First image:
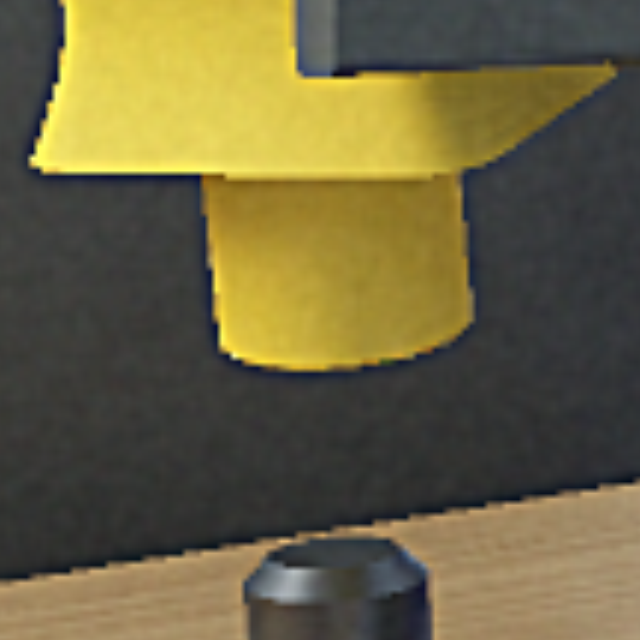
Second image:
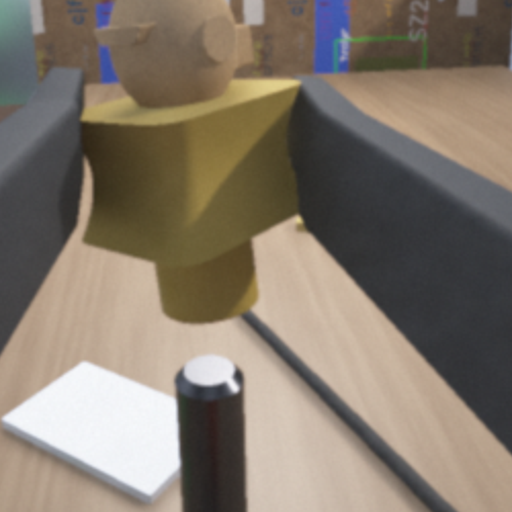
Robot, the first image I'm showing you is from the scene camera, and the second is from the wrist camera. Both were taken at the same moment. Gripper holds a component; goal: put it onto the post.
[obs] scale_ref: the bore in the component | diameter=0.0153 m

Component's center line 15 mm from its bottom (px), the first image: (326, 135)
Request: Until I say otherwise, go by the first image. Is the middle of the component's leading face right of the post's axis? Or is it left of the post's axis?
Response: Right
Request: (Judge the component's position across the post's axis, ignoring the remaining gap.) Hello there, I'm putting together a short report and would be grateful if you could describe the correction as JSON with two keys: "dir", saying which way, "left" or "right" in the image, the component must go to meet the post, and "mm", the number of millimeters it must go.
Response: {"dir": "left", "mm": 2.0}
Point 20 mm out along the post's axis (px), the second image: (205, 279)
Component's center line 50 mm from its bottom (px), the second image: (173, 41)
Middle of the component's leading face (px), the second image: (210, 301)
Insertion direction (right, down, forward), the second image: [0.03, 0.96, 0.28]
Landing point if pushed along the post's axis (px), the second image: (213, 376)
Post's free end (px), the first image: (334, 552)
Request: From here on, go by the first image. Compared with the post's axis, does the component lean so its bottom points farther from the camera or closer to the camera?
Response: Farther
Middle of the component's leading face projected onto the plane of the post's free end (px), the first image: (360, 545)
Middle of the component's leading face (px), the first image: (346, 330)
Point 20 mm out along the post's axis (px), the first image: (316, 290)
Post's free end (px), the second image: (208, 369)
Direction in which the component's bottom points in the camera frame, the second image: [0.13, 0.97, 0.22]
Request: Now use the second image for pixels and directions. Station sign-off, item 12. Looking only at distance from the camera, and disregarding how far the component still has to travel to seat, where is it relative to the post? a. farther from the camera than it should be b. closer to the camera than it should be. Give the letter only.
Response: b
